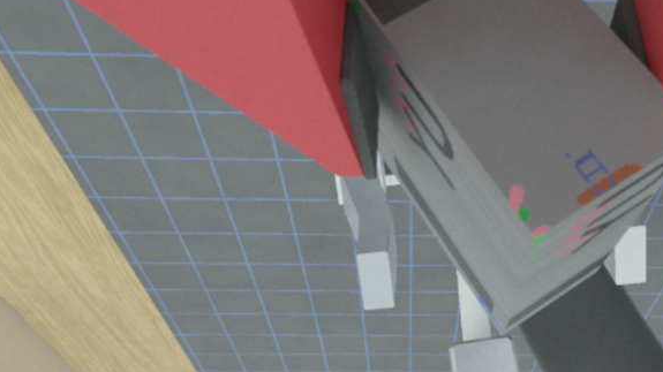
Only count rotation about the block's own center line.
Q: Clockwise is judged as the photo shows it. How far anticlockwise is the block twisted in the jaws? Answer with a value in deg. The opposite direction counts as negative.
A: 31
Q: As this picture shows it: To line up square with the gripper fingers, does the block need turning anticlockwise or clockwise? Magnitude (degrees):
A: Clockwise, 31 degrees
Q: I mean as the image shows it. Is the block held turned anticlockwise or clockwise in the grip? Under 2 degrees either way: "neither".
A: Anticlockwise
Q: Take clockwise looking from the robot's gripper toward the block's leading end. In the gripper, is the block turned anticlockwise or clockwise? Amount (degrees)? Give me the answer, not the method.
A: Anticlockwise, 31 degrees
